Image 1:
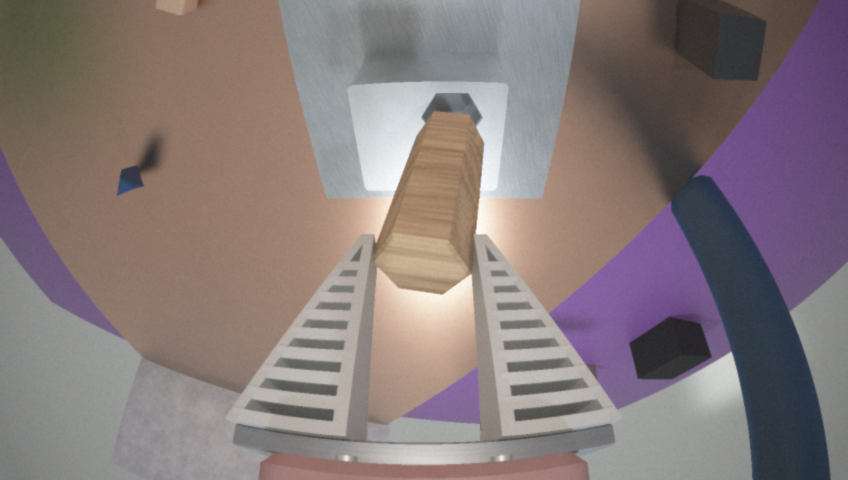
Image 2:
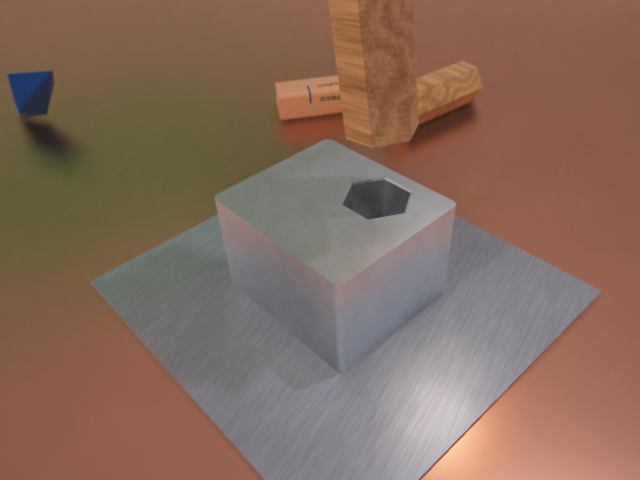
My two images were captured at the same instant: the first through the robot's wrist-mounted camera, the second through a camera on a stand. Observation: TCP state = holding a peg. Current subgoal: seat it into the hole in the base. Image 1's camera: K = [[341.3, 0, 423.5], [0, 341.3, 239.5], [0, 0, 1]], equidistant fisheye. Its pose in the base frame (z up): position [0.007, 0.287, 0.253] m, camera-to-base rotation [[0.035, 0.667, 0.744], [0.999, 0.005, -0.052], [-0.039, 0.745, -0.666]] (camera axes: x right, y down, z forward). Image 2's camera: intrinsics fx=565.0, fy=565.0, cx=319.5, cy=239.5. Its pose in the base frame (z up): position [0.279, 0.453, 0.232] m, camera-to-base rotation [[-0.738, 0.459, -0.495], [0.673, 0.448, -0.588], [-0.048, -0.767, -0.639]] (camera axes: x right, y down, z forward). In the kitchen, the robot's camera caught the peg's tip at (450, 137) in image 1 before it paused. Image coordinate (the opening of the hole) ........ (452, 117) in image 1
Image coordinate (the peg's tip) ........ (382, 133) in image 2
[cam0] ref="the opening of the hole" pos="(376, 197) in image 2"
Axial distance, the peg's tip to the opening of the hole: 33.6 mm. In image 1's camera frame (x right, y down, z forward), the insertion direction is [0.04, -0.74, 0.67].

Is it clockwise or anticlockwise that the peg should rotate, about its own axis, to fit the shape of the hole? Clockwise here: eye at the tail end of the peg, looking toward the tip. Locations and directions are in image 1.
anticlockwise

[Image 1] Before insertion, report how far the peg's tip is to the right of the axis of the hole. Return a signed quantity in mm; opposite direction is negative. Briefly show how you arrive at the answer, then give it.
Tip at (450, 137), hole at (452, 117)
Gap along the axis ≈ 33.6 mm
Pushed straight in, it lands at (449, 109)
Its miss has a component of 2.5 px to the left
Scale that way ≈ 1.65 px/mm
Offset = 2.5 / 1.65 = 1.5 mm
=> -1.5

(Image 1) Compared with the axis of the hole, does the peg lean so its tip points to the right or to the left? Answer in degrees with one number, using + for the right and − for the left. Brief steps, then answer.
Tip at (450, 137)
50 mm back along its center line: (435, 200)
If it were straight, that would be at (452, 200)
The difference has a component of 17.0 px to the left
At about 2.43 px/mm, that's 17.0 / 2.43 = 7.0 mm
Its tail end leans asin(7.0 / 50) = 8° that way, so its tip points to the right
=> 8

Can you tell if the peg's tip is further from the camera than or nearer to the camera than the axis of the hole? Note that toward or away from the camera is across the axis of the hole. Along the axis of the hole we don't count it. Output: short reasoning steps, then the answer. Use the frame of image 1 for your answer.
Image 1: tip at (450, 137), hole at (452, 117)
Image 2: tip at (382, 133), hole at (376, 197)
Let g be the gap along the axis, d the offset away from image 1's camera, and s the offset to the right in image 1
s ≈ -1.5 mm
In image 1 it looks 10.8 mm out along the axis: 0.46 g + 0.89 d + 0.01 s = 10.8
In image 2 it looks 30.3 mm out along the axis: 0.81 g - 0.45 d - 0.37 s = 30.3
Solving: g = 33.8 mm, d = -5.3 mm
=> nearer
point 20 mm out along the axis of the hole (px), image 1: (453, 133)
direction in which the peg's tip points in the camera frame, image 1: [0.18, -0.74, 0.65]
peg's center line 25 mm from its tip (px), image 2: (378, 82)
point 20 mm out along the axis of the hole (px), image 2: (377, 163)
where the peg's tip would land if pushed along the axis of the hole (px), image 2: (381, 191)

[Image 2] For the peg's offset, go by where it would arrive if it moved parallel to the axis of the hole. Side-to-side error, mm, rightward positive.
2.2 mm

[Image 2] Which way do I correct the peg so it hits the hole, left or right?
left
